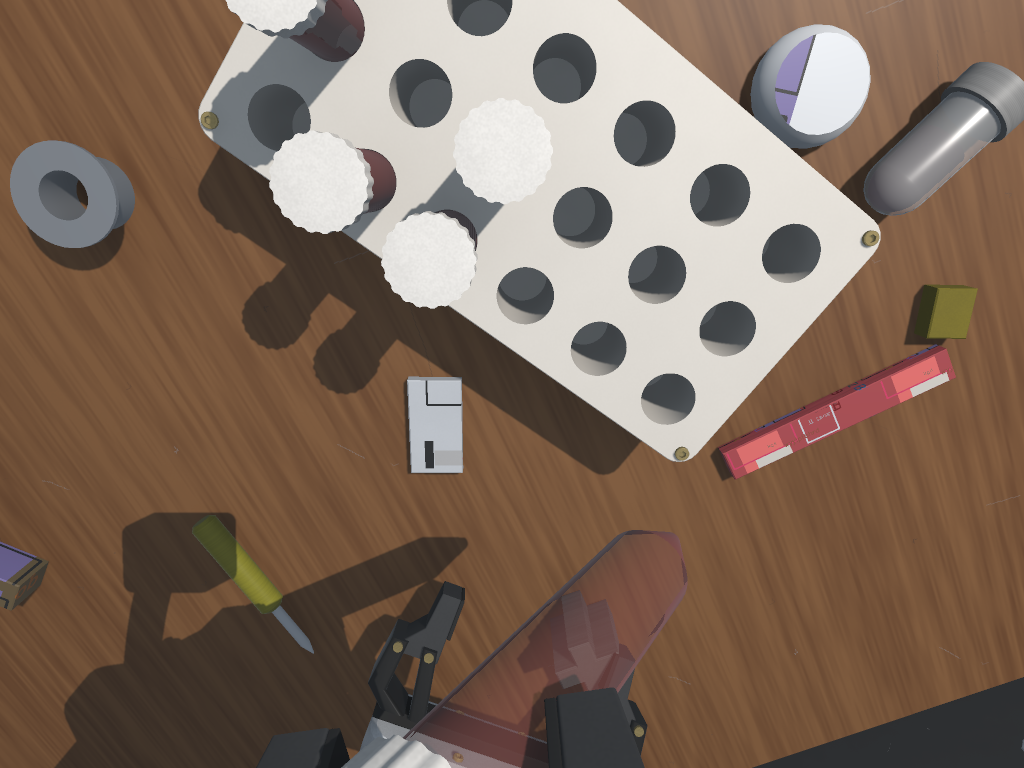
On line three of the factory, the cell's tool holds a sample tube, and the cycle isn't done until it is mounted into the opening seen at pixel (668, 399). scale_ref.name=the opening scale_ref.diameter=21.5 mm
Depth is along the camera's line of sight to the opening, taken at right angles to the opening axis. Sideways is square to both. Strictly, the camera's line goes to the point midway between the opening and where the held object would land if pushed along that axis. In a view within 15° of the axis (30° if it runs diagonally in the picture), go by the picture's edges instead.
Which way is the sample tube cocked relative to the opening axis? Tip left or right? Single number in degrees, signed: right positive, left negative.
+25
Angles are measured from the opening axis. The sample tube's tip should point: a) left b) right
a
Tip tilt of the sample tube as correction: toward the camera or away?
As correction, the tip should be tilted 23° toward the camera.
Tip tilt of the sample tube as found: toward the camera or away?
As found, the tip is tilted 23° away from the camera.
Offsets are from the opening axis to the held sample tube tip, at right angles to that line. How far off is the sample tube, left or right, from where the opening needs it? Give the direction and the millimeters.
21.5 mm left
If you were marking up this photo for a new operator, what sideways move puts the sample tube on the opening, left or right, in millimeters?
Right, 21.5 mm
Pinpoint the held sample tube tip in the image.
(670, 541)
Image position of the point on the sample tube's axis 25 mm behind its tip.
(635, 582)
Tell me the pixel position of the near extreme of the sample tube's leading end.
(666, 532)
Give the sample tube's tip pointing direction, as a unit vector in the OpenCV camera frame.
[0.53, -0.18, 0.83]
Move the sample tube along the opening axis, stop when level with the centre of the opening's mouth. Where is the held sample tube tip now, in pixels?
(615, 418)
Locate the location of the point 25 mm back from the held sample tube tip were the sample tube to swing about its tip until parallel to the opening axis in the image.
(696, 600)
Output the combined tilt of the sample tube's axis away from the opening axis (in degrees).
33
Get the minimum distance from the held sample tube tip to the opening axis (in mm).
21.8
